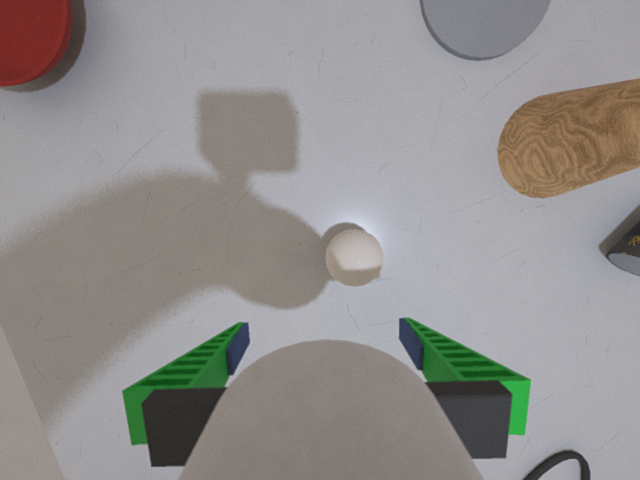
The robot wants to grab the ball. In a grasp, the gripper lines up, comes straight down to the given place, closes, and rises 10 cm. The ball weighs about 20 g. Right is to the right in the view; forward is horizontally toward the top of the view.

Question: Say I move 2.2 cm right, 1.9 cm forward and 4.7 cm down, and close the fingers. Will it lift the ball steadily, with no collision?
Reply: Yes

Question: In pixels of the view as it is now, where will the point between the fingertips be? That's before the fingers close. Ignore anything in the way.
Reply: (354, 269)

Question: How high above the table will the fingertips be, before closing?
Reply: 2.4 cm

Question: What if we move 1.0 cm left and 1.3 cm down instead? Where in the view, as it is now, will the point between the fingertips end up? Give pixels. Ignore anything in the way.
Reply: (305, 317)

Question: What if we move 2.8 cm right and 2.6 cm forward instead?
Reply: (382, 280)
